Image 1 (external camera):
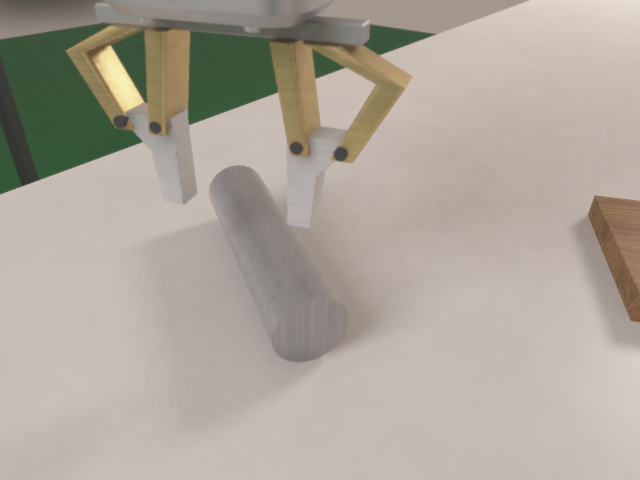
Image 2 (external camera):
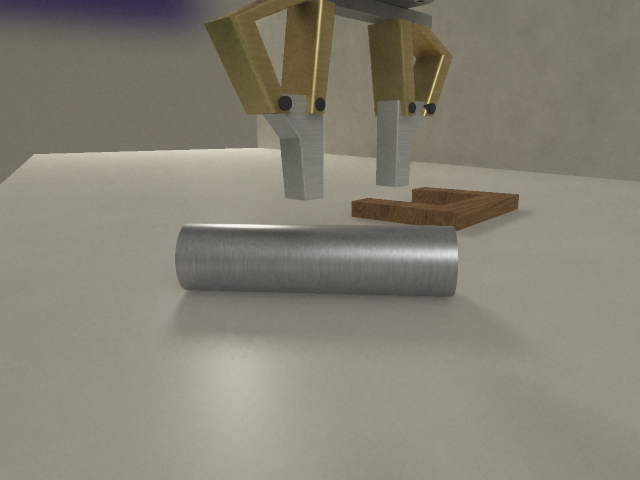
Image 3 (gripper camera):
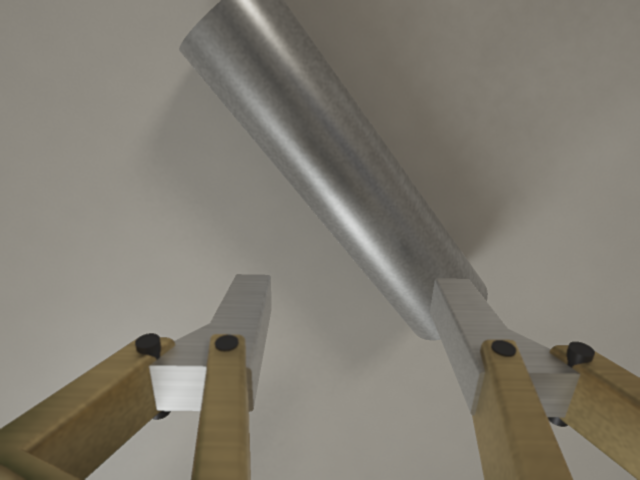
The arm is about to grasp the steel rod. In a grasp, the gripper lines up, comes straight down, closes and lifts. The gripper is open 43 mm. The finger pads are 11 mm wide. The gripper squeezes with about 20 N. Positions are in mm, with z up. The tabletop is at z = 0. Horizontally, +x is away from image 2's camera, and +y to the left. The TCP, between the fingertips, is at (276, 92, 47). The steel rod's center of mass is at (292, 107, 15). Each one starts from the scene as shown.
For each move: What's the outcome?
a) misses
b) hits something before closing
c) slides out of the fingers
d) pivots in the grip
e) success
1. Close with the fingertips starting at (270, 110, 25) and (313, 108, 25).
c
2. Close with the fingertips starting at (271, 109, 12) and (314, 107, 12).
e
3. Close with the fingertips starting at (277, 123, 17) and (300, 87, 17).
b
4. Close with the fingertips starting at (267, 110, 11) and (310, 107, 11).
e
